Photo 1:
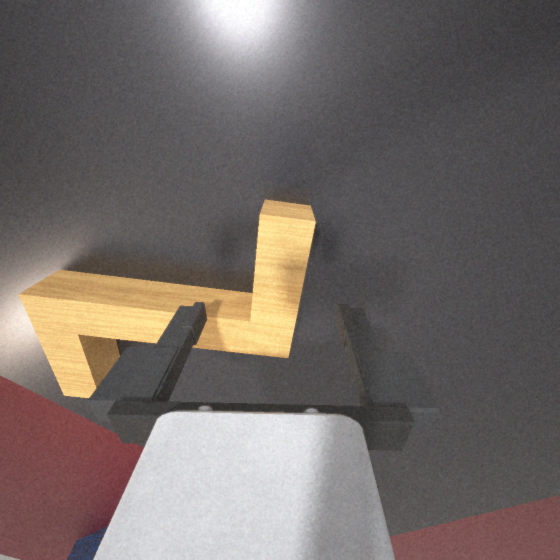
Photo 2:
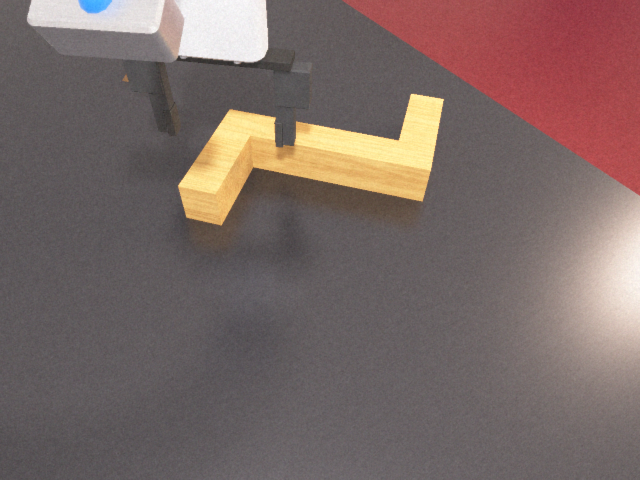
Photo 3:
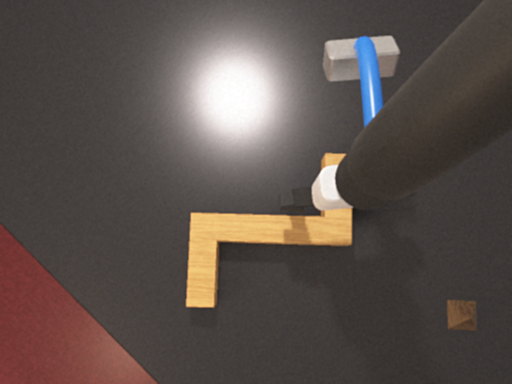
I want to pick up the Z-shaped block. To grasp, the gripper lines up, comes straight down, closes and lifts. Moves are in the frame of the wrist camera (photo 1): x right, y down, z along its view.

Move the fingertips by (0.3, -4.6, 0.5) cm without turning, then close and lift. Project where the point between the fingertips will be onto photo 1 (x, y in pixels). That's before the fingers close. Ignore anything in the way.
(276, 233)

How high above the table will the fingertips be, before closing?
1.1 cm

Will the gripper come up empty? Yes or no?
No

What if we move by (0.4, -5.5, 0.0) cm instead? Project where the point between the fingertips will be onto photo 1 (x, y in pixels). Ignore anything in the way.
(278, 213)

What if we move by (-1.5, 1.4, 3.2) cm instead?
(250, 326)

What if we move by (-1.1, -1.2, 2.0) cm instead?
(255, 288)
